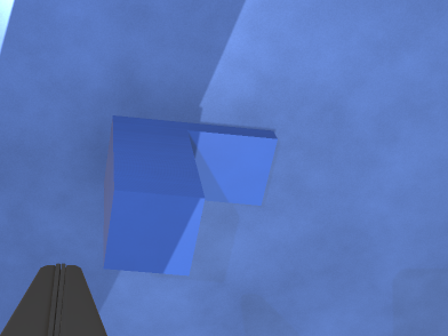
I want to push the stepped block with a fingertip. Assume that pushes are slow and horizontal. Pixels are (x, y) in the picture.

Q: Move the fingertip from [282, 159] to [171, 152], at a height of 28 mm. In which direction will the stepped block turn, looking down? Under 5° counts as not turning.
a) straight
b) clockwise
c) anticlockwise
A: c
